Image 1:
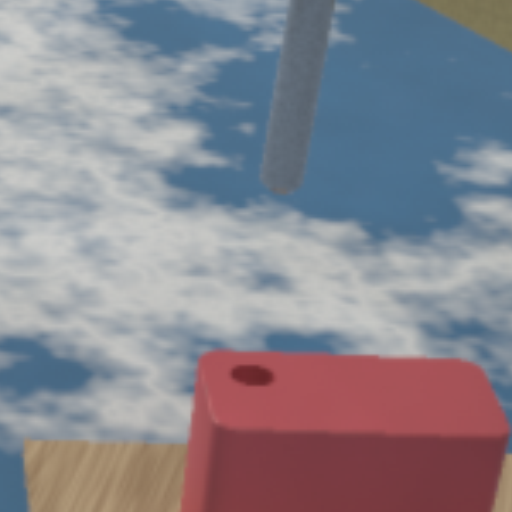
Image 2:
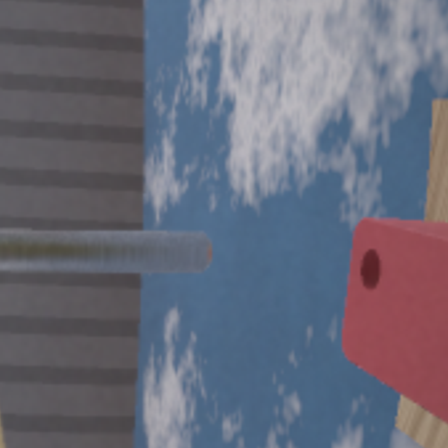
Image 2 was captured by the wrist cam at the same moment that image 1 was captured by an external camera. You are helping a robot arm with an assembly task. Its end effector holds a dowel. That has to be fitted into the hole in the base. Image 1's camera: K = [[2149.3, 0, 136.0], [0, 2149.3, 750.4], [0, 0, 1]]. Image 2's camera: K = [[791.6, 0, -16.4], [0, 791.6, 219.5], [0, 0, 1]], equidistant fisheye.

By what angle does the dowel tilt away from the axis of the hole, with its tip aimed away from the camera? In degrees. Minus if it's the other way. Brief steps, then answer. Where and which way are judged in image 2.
If it were straight, the dowel would be seen about 73° from end-on
It's seen about 71° from end-on
Its back end leans 73 - 71 = 2° closer to the camera, so its tip points farther from the camera
So: 2
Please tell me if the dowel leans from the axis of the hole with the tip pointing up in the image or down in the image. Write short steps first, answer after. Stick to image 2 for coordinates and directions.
Tip at [208, 252]
30 mm back along its center line: [49, 251]
If it were straight, that would be at [49, 245]
The difference has a component of 5.9 px down in the image
At about 5.52 px/mm, that's 5.9 / 5.52 = 1.1 mm
Its back end leans asin(1.1 / 30) = 2° that way, so its tip points up in the image
So: up
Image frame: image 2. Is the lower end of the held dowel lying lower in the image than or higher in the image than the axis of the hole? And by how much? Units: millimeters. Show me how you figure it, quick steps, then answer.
Tip at [208, 252], hole at [370, 269]
Gap along the axis ≈ 35.8 mm
Pushed straight in, it lands at [373, 258]
Its miss has a component of 11.3 px up in the image
Scale that way ≈ 5.0 px/mm
Offset = 11.3 / 5.0 = 2.3 mm
So: higher, 2.3 mm
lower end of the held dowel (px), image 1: [280, 187]
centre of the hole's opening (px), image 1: [252, 375]
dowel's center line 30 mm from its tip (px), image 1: [308, 20]
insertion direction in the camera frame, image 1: [-0.09, 0.79, 0.61]
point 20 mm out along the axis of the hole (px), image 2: [282, 266]
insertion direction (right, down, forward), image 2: [1.00, 0.05, 0.02]
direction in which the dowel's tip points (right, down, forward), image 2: [1.00, 0.01, 0.04]
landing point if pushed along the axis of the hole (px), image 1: [255, 369]
